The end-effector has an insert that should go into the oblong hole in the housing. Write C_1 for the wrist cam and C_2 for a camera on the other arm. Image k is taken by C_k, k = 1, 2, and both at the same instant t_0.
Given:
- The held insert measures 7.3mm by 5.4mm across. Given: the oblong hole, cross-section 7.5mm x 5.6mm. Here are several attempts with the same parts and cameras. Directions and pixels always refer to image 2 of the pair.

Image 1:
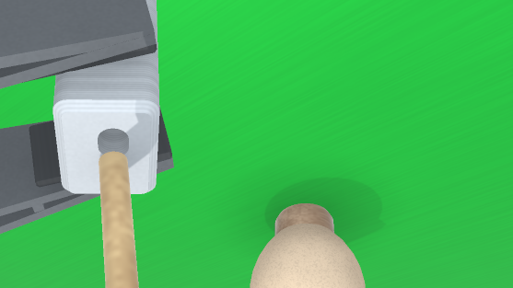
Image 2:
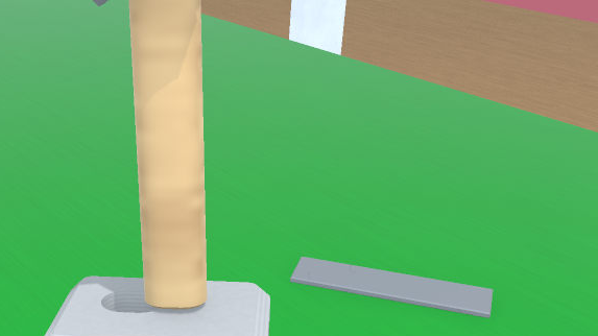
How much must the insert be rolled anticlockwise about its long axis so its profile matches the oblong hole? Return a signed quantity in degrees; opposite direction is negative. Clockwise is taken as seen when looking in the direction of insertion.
0

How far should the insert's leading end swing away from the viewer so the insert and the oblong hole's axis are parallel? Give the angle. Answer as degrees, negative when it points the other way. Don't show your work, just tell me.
4
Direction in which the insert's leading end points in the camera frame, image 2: [0.04, 0.92, 0.38]

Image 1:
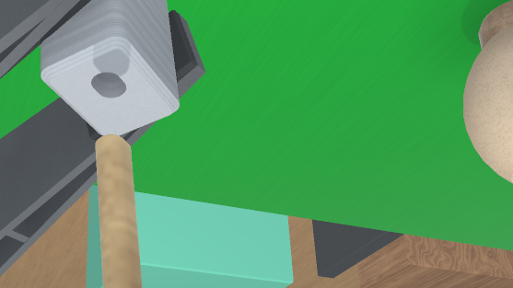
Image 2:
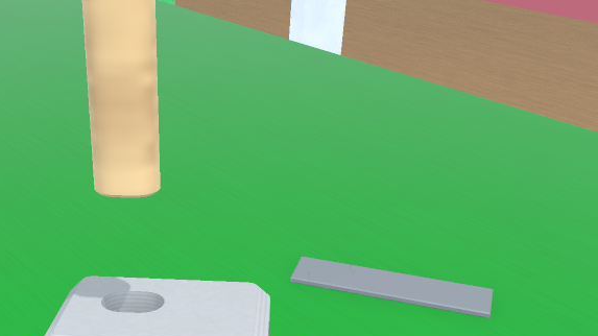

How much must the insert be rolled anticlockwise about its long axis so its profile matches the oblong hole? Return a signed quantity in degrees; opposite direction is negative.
0

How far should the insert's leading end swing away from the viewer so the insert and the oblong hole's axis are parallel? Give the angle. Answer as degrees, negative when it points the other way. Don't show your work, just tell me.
0
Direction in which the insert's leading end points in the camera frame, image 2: [0.02, 0.89, 0.45]
